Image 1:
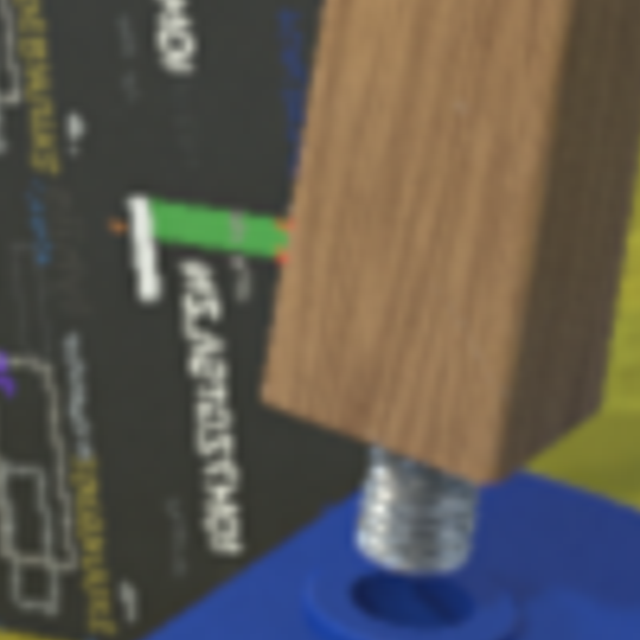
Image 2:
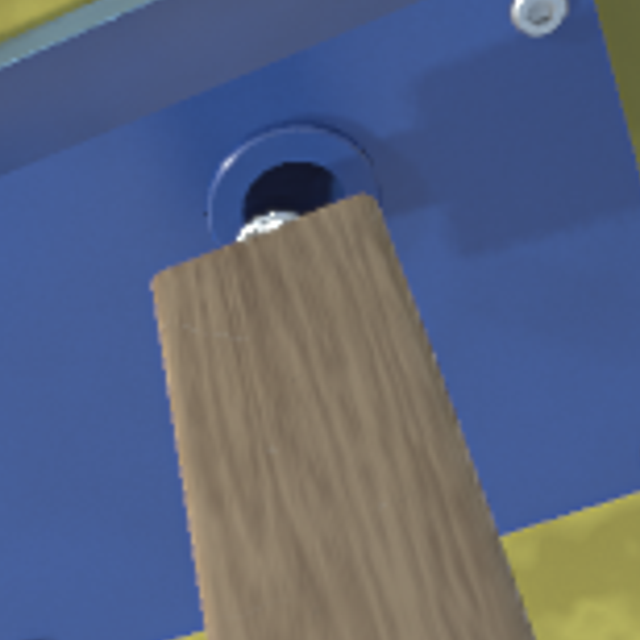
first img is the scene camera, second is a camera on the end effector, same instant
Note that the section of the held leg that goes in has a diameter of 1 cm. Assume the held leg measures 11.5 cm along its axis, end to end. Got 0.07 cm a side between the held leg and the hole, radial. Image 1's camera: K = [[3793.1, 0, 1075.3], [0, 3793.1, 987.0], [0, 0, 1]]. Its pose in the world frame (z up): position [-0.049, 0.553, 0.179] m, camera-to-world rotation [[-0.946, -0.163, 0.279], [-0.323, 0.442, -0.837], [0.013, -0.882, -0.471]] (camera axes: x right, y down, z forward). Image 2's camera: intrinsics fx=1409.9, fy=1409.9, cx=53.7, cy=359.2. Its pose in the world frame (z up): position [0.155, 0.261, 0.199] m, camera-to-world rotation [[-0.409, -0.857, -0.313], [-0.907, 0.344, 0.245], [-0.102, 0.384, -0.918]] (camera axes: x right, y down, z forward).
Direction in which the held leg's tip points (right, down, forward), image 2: [0.00, -0.57, 0.82]
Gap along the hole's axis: 0.0064 m
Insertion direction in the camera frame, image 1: [-0.20, 0.83, 0.52]
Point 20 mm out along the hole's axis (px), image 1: [437, 397]
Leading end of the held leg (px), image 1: [412, 550]
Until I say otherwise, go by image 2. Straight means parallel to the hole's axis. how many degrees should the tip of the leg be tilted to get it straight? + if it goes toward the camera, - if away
-2°
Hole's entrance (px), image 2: [294, 208]
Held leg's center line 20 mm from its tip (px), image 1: [444, 344]
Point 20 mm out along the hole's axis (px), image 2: [318, 300]
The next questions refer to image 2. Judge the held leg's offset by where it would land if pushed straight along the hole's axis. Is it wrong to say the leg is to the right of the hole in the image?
Yes
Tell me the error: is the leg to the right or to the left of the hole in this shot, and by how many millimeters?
To the left, 2.8 millimeters
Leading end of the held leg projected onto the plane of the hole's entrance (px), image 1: [404, 613]
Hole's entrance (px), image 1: [412, 599]
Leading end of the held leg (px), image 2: [277, 250]
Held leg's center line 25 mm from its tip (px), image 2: [312, 386]
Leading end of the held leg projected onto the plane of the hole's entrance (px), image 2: [271, 223]
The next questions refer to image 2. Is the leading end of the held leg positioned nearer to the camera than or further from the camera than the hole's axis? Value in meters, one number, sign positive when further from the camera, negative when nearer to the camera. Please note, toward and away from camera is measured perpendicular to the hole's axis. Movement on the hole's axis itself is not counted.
0.0011
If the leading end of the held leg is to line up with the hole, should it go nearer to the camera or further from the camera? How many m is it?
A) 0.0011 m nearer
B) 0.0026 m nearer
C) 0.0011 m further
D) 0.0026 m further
A
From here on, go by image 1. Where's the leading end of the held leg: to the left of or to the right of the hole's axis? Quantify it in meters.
0.0006 m left
